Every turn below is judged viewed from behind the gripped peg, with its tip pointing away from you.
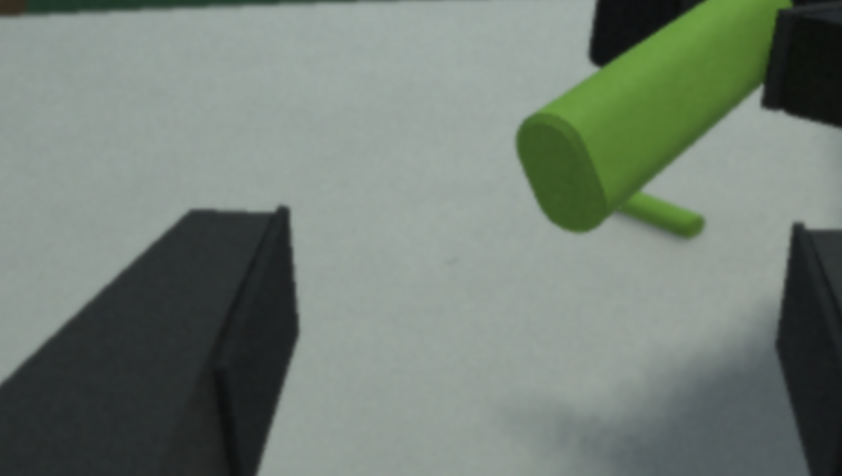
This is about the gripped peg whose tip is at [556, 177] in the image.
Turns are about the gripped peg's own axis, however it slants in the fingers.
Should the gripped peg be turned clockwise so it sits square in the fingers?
no
